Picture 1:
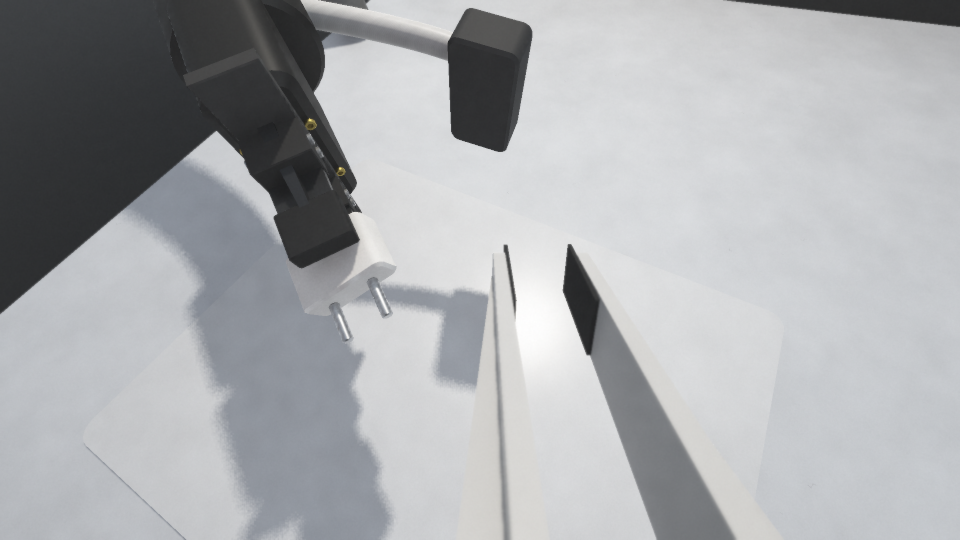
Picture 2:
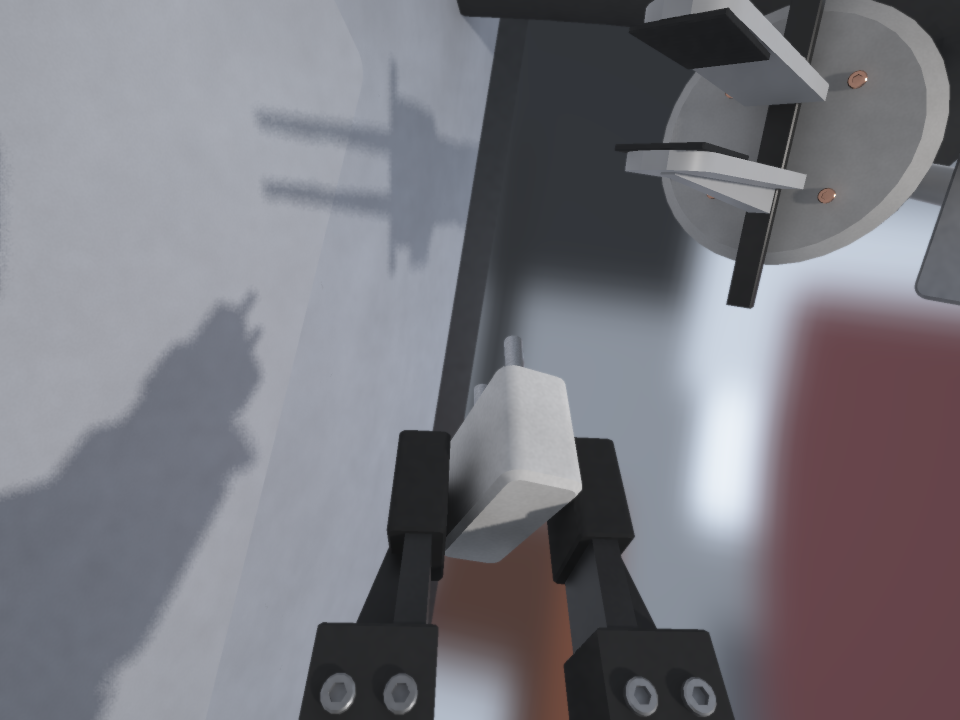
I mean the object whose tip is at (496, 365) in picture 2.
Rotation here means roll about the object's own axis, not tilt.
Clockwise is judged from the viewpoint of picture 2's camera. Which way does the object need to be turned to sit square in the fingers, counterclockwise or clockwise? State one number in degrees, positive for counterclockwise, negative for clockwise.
18
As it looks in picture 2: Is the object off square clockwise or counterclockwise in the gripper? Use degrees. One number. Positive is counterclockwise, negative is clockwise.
-18
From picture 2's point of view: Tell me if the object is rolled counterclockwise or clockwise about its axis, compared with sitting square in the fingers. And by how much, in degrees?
Clockwise, 18°
